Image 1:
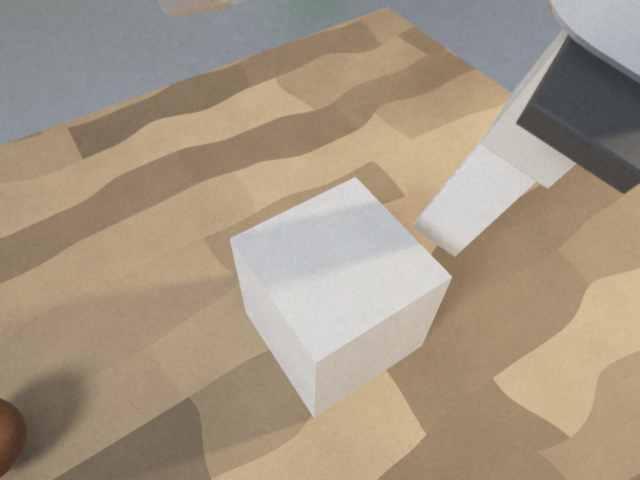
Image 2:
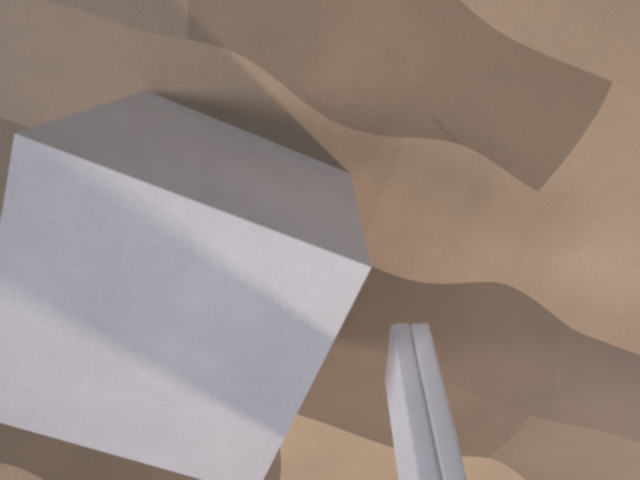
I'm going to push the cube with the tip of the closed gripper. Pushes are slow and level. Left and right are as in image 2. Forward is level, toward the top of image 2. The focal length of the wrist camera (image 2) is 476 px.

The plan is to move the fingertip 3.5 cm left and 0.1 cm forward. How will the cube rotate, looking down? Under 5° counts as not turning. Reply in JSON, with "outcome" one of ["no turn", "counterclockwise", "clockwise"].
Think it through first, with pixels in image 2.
The push goes from (405, 352) to (256, 347).
In image 2, it goes mostly left.
The center of mass is at (194, 271). Projected to the push's height, it's at (192, 276).
The push's line passes below the center of mass.
Pushing left, below the center of mass, turns it clockwise.
Answer: {"outcome": "clockwise"}

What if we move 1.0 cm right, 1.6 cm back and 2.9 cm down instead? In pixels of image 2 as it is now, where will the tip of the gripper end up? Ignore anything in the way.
(419, 337)

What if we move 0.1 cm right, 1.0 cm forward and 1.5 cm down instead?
(400, 285)

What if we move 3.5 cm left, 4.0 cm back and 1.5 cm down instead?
(271, 430)

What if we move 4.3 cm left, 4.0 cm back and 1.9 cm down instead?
(246, 420)
